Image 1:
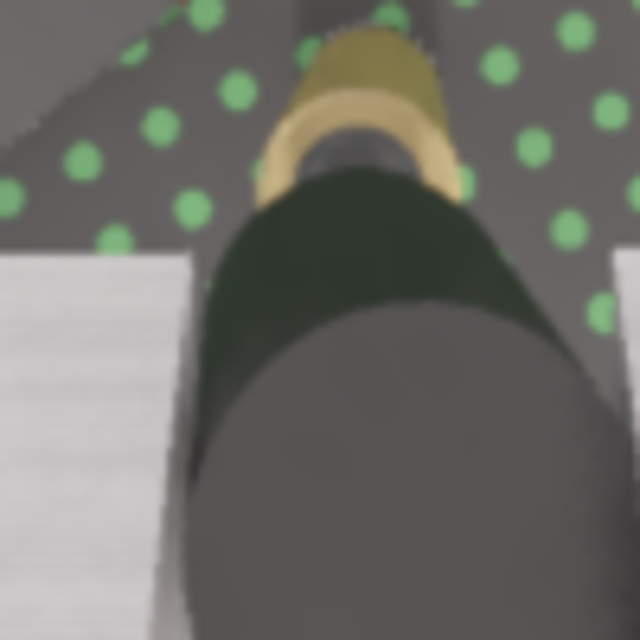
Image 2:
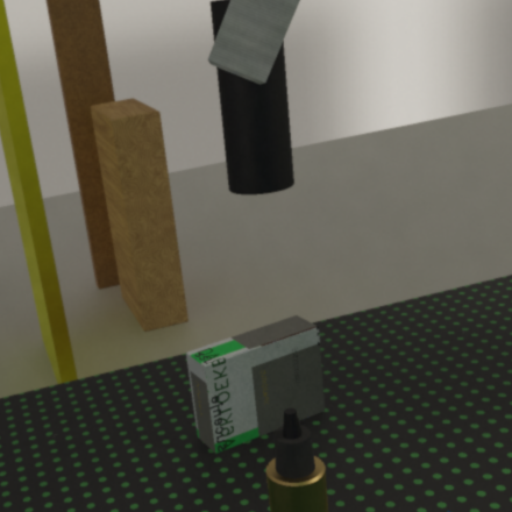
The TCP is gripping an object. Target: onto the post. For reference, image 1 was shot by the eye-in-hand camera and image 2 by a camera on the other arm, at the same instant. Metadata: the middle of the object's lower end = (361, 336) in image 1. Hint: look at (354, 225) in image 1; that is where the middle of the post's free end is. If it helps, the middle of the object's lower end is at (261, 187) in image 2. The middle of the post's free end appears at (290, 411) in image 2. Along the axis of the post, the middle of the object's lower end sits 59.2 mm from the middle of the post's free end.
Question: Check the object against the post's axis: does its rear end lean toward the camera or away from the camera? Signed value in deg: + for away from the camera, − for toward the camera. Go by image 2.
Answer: 3
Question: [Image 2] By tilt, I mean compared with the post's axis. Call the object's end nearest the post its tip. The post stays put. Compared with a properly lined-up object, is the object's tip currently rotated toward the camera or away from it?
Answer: The tip is rotated 3° toward the camera.
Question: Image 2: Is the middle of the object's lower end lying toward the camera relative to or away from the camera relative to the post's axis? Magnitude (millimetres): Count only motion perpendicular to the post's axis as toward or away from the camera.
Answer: away, 1.3 mm
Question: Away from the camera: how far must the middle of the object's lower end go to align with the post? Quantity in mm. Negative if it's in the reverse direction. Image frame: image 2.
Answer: -1.3
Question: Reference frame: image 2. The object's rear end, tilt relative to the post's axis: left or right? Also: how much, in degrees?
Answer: 0°
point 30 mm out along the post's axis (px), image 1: (346, 289)
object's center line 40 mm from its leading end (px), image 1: (416, 540)
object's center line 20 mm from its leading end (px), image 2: (253, 100)
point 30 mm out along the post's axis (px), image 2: (280, 303)
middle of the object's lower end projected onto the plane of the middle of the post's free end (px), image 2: (282, 408)
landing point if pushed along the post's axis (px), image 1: (372, 195)
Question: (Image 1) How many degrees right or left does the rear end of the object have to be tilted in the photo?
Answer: 3° left.
